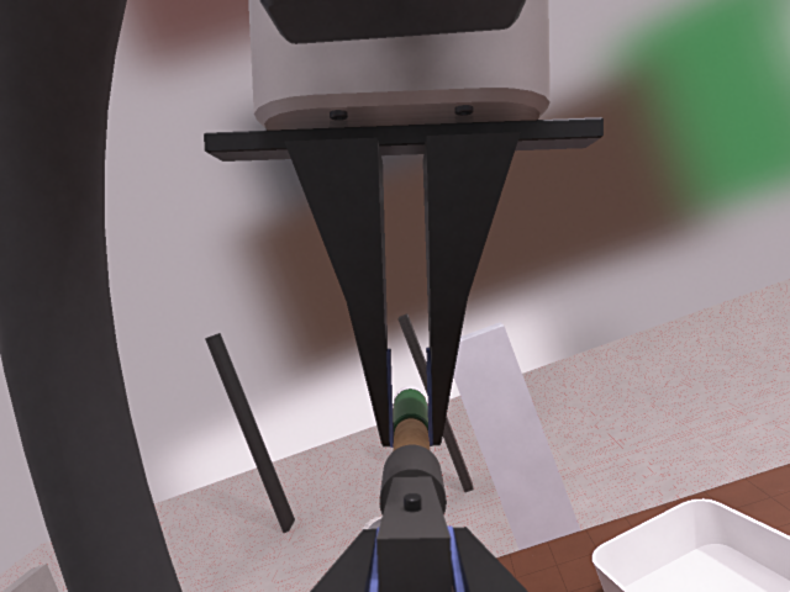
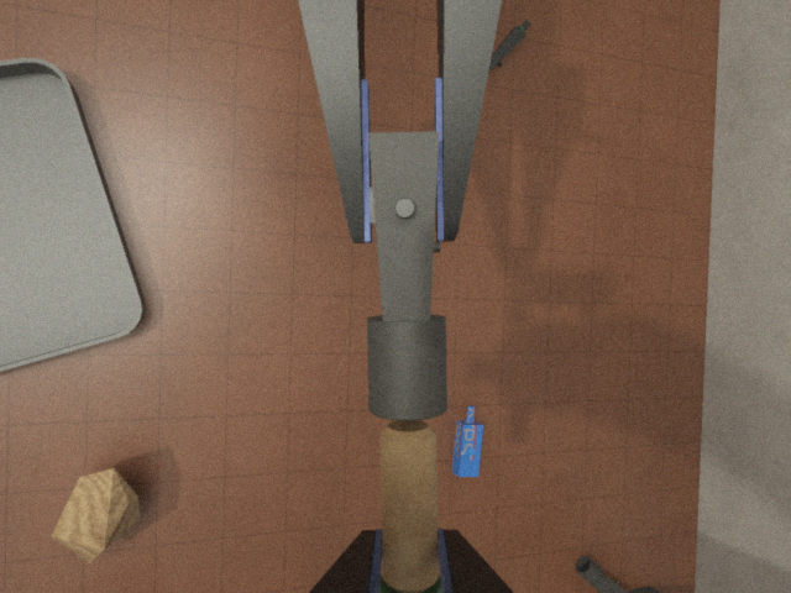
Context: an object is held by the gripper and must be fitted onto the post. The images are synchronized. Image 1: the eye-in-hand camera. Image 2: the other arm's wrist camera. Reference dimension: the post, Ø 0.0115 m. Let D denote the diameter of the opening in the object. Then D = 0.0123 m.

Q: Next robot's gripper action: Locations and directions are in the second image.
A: It's lined up and straight, so push it straight on.
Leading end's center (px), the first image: (412, 473)
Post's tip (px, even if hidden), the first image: (412, 468)
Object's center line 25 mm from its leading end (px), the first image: (413, 514)
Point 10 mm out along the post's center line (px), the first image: (412, 482)
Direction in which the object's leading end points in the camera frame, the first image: [0.02, -0.03, 1.00]
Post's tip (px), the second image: (408, 425)
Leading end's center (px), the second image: (407, 409)
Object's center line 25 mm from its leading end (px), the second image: (406, 286)
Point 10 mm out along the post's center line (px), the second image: (407, 376)
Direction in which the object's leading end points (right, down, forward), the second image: [0.02, 1.00, 0.06]
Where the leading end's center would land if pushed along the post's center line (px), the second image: (408, 425)
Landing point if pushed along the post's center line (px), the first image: (412, 468)
